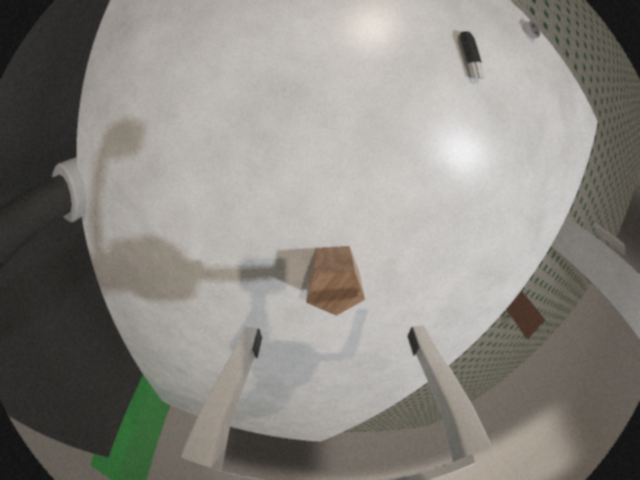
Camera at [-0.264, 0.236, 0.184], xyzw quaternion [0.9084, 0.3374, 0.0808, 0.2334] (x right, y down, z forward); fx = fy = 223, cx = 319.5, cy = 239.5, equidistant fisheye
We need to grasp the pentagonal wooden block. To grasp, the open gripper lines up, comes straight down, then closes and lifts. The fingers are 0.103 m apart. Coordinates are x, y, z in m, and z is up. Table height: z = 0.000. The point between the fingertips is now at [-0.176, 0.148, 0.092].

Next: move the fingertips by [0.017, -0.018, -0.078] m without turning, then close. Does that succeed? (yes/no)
no
